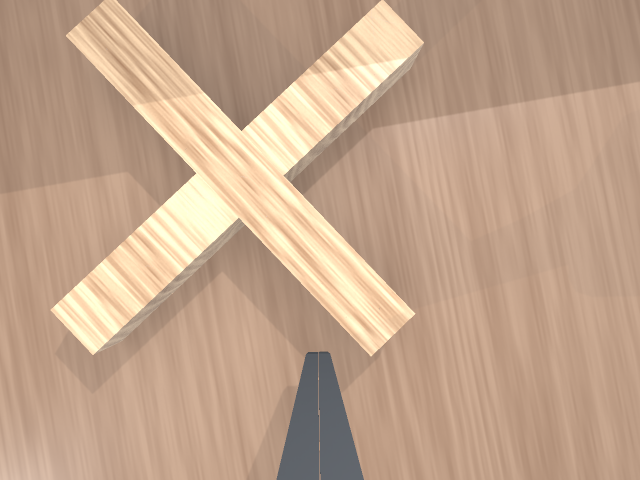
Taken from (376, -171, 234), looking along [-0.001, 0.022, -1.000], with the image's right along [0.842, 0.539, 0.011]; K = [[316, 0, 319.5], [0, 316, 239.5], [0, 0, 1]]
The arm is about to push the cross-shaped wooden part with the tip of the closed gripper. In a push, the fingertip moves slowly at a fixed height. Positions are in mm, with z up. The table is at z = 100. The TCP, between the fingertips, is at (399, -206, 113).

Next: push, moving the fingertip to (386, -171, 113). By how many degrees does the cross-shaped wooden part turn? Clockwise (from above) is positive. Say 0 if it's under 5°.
-13

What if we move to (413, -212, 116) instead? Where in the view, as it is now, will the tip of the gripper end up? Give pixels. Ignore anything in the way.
(342, 393)

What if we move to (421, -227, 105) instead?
(335, 422)
